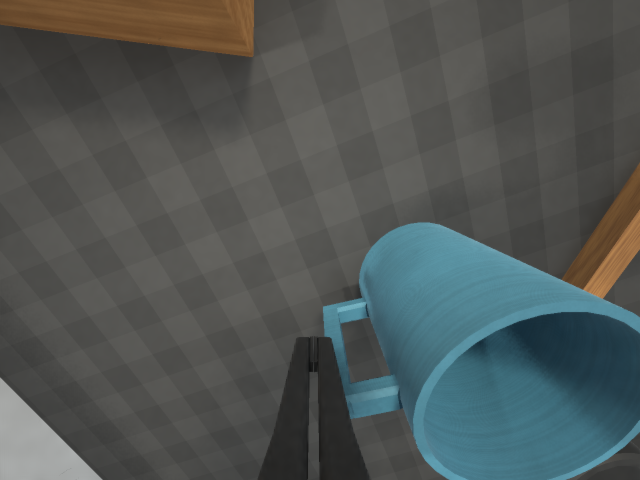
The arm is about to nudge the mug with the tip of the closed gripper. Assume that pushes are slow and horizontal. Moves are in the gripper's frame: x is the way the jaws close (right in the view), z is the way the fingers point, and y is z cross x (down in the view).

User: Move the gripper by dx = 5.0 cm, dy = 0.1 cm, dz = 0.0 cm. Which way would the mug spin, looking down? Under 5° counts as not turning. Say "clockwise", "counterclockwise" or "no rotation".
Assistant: no rotation
